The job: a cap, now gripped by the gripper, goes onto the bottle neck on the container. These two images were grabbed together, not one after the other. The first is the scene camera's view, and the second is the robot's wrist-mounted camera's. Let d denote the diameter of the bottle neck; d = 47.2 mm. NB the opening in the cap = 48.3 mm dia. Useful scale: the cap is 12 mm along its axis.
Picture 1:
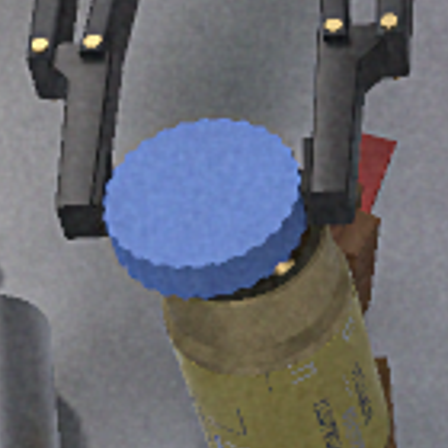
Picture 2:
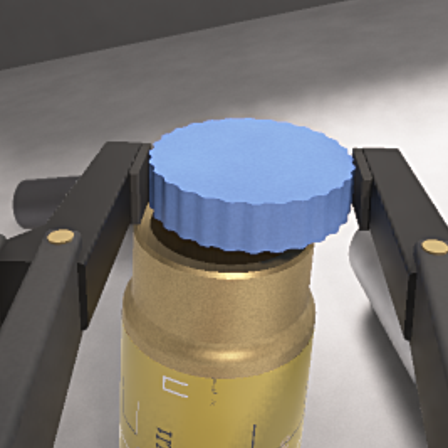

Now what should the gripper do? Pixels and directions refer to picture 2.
Shift the cap 6.0 mm to the left and 1.0 mm nearer to the camera. Then push it straight on.

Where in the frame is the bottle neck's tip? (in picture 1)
(238, 234)

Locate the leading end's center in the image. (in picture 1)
(209, 221)

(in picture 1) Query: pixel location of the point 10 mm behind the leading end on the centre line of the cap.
(202, 196)

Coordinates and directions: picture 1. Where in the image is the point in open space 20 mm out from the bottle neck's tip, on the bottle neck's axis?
(221, 183)

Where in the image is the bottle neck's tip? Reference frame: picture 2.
(224, 222)

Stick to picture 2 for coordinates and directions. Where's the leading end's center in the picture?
(249, 197)

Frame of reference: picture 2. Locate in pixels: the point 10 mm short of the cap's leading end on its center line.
(251, 162)

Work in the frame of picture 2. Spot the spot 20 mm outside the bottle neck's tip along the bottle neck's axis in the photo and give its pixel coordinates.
(229, 151)

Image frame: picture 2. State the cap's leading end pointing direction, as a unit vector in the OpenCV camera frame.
[-0.04, 0.96, 0.29]

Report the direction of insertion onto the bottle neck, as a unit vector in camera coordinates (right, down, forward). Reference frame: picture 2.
[-0.07, 0.95, 0.29]

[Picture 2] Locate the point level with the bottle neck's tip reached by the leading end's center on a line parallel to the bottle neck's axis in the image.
(247, 222)

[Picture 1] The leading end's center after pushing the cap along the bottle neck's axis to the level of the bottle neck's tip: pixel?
(215, 239)
